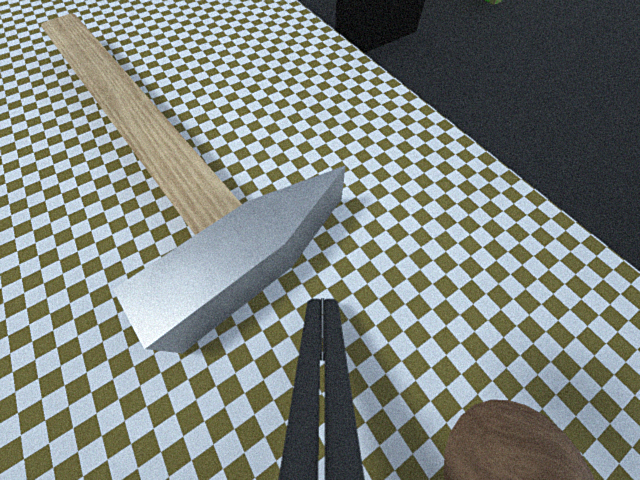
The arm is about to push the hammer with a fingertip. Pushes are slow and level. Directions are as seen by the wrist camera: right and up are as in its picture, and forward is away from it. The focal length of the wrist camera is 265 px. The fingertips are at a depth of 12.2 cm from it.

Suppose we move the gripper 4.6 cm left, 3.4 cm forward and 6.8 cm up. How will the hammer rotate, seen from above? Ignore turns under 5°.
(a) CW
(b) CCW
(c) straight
b
